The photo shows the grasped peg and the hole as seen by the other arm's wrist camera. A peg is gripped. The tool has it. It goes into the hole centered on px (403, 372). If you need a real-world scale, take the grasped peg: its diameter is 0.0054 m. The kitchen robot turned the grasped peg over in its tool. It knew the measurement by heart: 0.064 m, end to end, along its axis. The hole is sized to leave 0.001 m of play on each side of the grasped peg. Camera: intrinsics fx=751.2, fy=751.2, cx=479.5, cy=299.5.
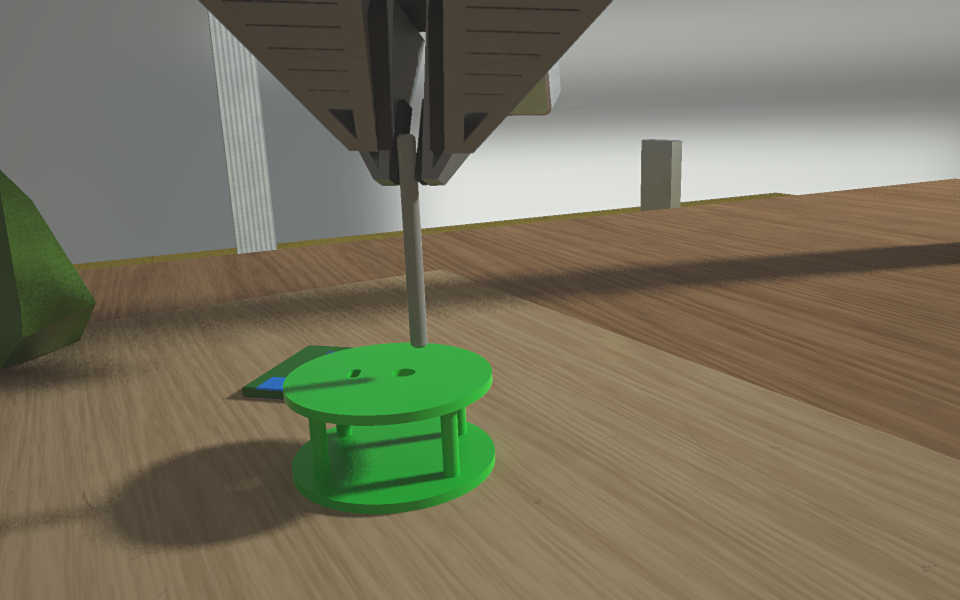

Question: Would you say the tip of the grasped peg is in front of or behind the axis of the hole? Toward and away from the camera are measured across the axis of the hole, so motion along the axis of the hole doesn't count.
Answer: In front

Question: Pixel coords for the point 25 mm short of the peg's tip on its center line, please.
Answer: (414, 267)

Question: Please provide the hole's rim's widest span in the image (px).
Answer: 23

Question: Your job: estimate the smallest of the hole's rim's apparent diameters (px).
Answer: 8

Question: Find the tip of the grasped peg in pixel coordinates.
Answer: (419, 346)

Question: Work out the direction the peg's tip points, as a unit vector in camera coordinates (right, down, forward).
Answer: [0.04, 0.97, 0.25]

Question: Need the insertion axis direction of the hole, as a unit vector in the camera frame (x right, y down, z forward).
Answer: [0.04, 0.97, 0.25]

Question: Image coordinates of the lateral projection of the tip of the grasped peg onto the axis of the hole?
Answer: (402, 345)

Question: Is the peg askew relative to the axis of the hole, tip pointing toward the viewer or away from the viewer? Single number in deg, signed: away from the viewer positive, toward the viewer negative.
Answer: 0

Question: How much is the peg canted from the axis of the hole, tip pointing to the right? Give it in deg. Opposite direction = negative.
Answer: 0
